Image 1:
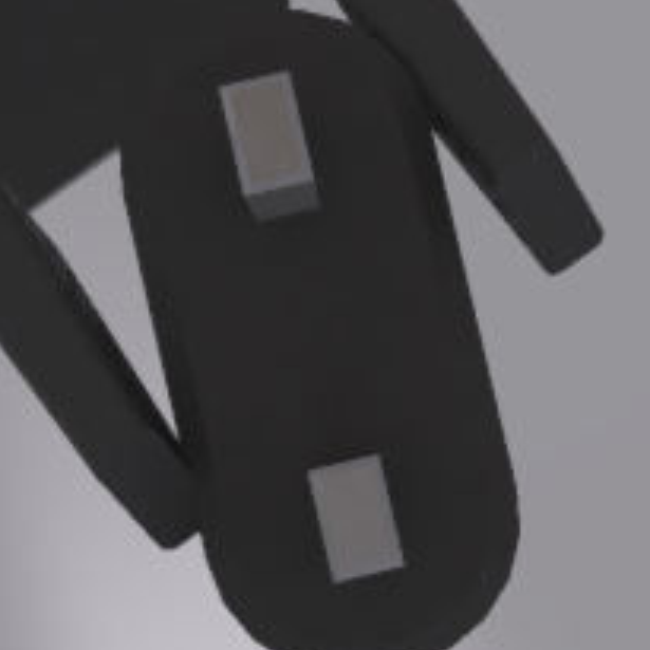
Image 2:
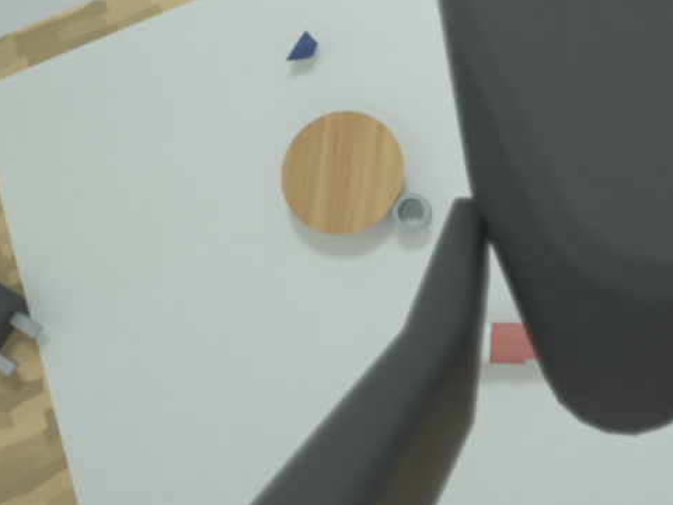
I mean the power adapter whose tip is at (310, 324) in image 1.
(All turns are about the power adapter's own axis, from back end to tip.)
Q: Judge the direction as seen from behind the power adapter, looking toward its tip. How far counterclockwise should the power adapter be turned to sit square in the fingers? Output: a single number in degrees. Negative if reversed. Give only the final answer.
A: -22
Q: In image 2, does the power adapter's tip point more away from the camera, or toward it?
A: away
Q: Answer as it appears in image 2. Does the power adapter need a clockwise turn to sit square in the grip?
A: yes
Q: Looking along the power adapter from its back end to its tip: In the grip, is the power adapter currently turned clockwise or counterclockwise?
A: counterclockwise
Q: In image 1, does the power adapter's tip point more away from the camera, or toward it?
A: toward
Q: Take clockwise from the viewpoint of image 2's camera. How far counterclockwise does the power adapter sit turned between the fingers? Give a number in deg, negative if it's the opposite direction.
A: 22
